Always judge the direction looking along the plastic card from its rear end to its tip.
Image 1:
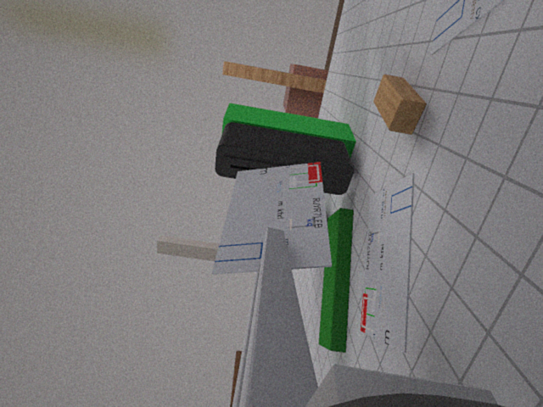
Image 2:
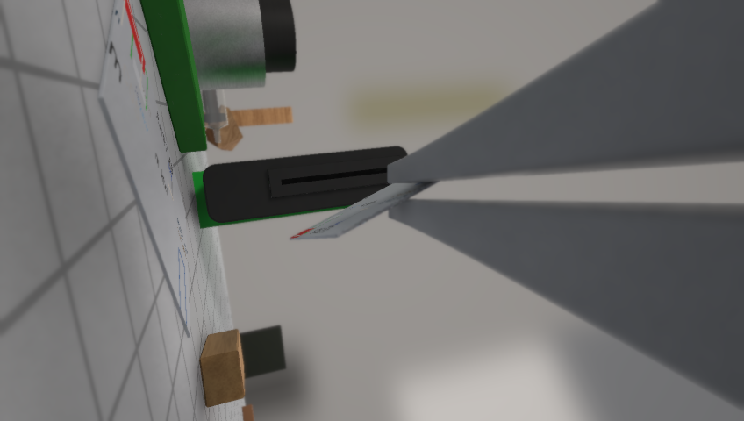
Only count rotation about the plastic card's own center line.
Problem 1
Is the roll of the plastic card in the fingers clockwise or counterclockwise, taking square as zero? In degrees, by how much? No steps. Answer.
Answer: counterclockwise, 25 degrees
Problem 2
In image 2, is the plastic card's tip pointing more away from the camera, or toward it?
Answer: away
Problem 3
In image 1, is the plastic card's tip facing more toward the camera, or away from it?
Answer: away
